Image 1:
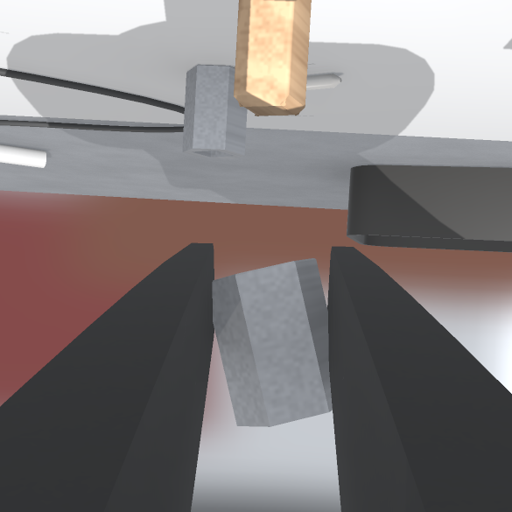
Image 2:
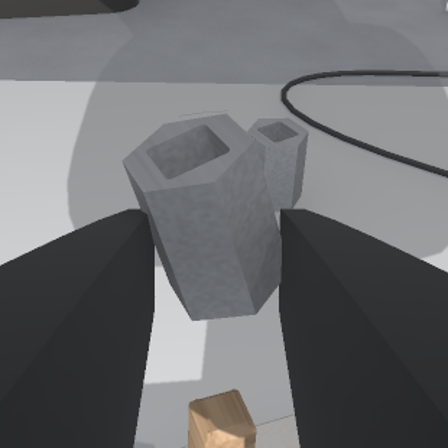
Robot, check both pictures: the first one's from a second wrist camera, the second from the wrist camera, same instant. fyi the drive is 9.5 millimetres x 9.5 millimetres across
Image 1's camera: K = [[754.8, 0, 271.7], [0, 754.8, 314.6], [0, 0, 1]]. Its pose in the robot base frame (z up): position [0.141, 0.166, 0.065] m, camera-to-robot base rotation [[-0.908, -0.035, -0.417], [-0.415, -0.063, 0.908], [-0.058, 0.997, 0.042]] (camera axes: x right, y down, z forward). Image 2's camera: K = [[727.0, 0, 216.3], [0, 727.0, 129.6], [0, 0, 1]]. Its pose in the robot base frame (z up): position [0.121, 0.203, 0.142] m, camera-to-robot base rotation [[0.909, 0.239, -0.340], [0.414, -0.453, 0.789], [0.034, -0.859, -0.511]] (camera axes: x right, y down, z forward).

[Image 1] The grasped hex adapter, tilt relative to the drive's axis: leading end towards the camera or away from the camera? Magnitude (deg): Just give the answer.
away, 1°

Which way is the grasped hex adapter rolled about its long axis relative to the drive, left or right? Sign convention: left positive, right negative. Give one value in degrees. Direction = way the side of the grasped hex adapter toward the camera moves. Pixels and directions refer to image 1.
+4

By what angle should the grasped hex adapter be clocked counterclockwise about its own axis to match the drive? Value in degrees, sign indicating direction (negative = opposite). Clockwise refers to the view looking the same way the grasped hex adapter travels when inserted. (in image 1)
-4

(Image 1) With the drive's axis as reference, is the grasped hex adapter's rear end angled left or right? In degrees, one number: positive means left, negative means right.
-16

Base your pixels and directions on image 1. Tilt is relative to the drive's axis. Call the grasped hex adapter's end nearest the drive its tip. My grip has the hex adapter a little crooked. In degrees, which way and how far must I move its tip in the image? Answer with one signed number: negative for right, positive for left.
-16°

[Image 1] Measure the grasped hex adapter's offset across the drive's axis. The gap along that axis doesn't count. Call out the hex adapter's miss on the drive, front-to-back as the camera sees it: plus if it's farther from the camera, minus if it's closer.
+5 mm

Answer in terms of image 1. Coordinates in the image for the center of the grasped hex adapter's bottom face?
(260, 270)

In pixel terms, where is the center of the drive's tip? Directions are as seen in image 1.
(269, 111)

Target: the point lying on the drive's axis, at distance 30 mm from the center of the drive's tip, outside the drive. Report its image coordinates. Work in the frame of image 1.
(259, 293)

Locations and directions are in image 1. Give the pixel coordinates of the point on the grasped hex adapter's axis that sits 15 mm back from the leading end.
(279, 354)

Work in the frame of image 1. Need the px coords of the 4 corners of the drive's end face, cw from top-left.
(238, 105), (284, 104), (299, 115), (255, 116)

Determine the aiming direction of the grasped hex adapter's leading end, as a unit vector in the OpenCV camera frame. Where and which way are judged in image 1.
[-0.22, -0.97, -0.03]

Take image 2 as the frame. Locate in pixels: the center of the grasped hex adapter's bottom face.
(229, 278)

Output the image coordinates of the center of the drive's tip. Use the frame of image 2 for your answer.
(222, 411)

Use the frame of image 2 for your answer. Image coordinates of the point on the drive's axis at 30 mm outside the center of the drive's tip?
(230, 280)

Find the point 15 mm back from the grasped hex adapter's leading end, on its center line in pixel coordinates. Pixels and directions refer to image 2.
(205, 206)

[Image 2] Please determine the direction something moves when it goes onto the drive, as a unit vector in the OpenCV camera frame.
[-0.03, 0.86, 0.51]

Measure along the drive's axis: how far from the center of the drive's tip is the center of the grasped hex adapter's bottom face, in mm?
26 mm

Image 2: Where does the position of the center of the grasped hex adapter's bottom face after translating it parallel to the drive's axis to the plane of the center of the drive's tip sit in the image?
(222, 389)

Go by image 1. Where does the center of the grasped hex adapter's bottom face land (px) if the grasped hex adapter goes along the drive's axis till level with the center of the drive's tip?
(269, 117)

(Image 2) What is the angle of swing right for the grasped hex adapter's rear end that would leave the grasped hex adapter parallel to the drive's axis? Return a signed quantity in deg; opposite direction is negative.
+16

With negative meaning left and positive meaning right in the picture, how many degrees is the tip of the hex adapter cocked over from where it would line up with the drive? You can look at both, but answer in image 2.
16°
